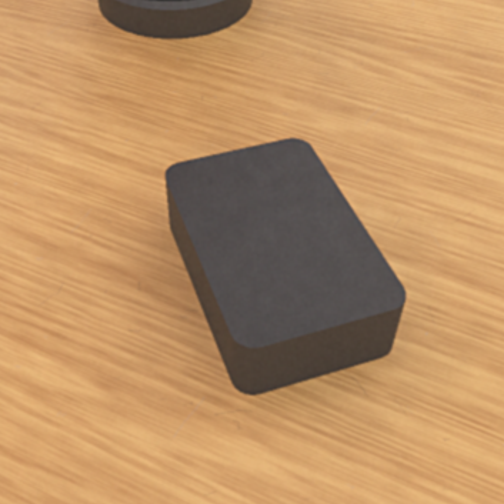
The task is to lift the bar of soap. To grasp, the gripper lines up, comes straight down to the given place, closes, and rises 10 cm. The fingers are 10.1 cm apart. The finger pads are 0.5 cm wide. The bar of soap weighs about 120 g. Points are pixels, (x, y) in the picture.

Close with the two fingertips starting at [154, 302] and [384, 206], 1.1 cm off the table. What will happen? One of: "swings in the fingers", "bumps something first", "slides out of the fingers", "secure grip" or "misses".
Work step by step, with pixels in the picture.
Way in: clear.
The fingers overlap it by 1.7 cm from their tips.
Width at the pads: 6.1 cm
Once gripped, the pads press on it about 10° from head-on.
Weight: about 120 g
Center of mass: [274, 254], 0.4 cm horizontally from the middle of where it's gripped
The pads can hold that.
Answer: secure grip
